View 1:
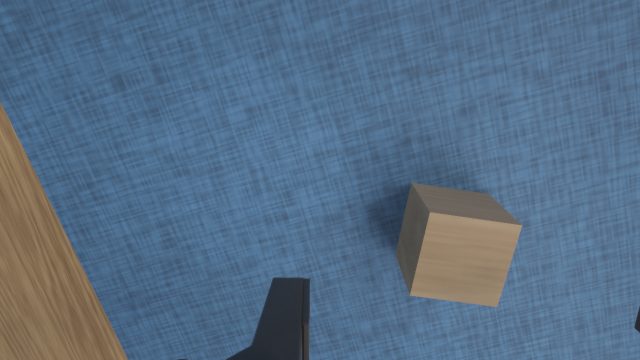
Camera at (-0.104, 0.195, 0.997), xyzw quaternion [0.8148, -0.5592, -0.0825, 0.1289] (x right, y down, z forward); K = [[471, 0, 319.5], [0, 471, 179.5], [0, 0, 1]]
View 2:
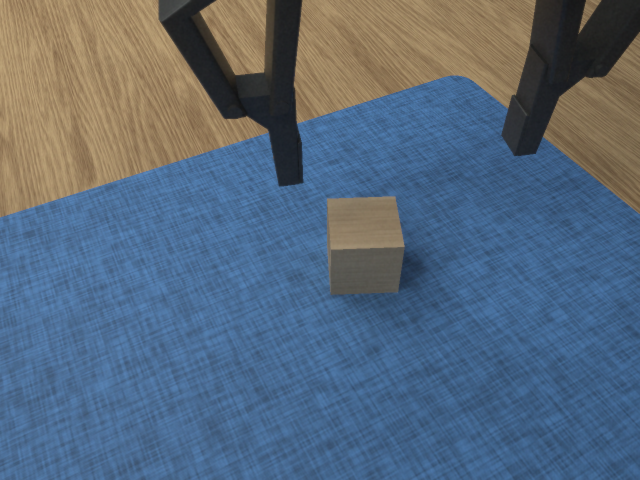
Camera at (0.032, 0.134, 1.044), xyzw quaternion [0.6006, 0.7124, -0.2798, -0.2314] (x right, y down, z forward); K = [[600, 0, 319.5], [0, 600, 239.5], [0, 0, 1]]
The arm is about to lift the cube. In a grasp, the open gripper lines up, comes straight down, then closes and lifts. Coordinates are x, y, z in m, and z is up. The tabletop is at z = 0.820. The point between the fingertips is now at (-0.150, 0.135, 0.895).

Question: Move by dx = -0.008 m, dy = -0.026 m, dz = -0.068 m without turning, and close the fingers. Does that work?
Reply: Yes.
